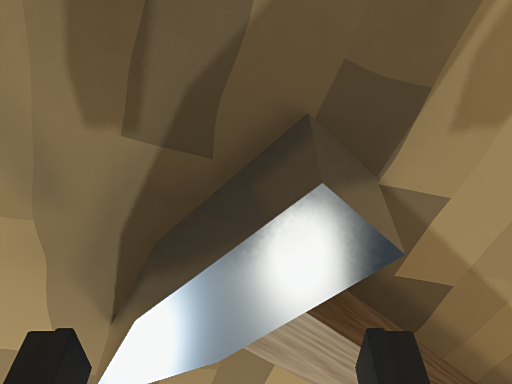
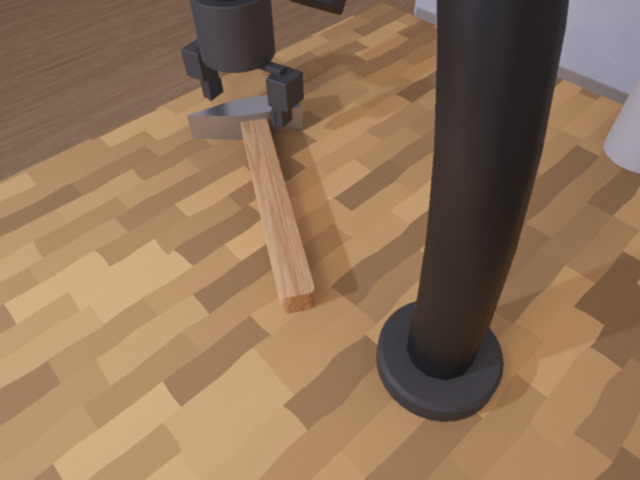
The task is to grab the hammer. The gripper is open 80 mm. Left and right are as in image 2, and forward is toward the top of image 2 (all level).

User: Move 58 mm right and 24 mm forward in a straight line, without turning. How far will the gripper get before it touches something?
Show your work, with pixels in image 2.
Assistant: Path of the gripper's tip: (246, 107) to (301, 94)
Height above the table: 35 mm to 35 mm
Nothing is in the way.
Answer: All the way
